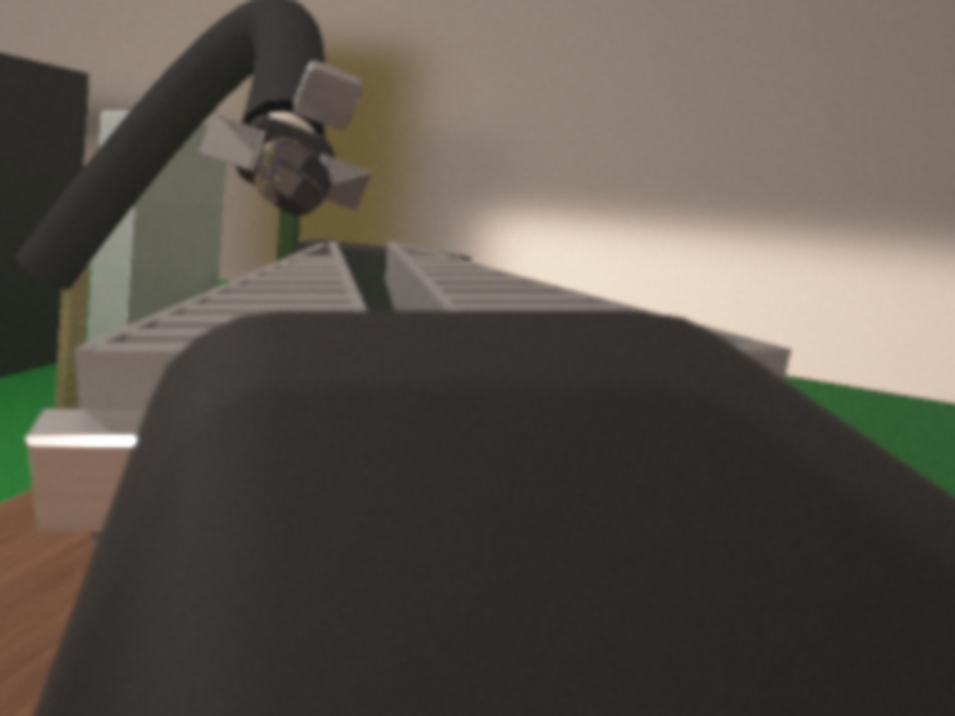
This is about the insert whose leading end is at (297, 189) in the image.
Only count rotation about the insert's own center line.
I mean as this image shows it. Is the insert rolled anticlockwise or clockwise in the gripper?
Clockwise
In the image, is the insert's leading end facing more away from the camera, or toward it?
Toward
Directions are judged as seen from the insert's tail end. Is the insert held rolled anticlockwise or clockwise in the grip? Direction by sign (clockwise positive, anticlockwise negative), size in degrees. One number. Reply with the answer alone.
-14
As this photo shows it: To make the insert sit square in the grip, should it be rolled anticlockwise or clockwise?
Anticlockwise
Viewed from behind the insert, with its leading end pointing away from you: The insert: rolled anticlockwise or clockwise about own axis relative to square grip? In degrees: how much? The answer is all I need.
Anticlockwise, 14°
